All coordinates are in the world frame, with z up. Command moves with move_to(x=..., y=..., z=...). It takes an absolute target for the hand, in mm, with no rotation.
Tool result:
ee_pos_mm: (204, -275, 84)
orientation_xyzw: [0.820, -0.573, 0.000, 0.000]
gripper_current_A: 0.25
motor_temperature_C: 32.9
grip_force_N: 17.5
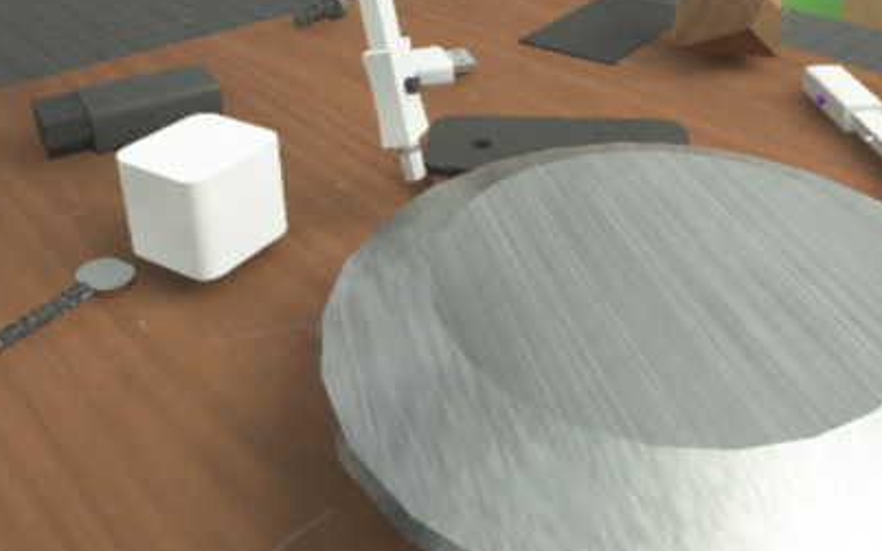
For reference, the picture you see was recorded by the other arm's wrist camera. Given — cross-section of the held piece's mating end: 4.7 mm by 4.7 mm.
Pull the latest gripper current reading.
0.25 A
